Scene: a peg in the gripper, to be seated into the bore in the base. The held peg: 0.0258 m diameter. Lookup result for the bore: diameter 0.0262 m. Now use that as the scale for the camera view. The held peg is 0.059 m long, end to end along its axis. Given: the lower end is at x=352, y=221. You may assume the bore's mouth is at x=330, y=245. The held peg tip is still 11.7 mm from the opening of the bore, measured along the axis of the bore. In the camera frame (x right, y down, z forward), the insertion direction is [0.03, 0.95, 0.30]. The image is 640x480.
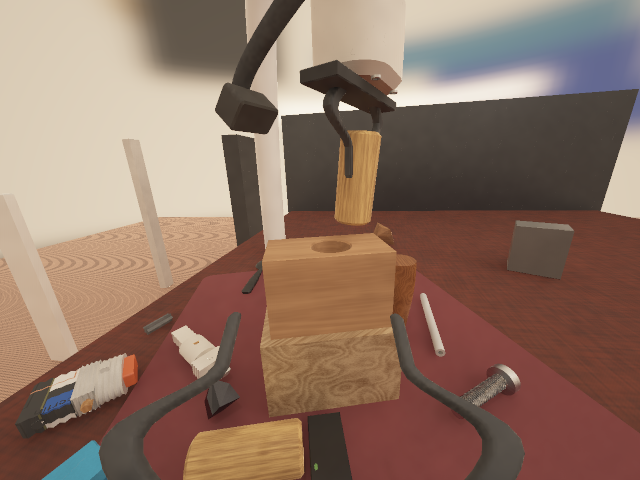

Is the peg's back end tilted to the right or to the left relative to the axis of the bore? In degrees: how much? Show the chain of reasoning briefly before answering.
Lower end at x=352, y=221
50 mm back along its center line: x=359, y=147
If it were straight, that would be at x=352, y=147
The difference has a component of 7.0 px to the right
At about 1.54 px/mm, that's 7.0 / 1.54 = 4.5 mm
Its back end leans asin(4.5 / 50) = 5° that way, so its lower end points to the left
Answer: right, 5°
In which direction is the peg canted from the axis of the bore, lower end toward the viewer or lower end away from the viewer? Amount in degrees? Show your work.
If it were straight, the peg would be seen about 77° from end-on
It's seen about 76° from end-on
Its back end leans 77 - 76 = 1° toward the viewer, so its lower end points away from the viewer
Answer: away, 1°
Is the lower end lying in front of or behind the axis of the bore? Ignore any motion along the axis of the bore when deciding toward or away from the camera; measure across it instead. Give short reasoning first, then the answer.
Lower end at x=352, y=221, bore at x=330, y=245
Gap along the axis ≈ 11.7 mm
Pushed straight in, it lands at x=352, y=236
Its miss has a component of 8.5 px away from the viewer
Scale that way ≈ 0.43 px/mm
Offset = 8.5 / 0.43 = 19.8 mm
Answer: behind
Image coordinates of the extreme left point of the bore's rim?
x=311, y=245
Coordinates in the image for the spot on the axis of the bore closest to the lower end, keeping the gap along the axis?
x=330, y=228
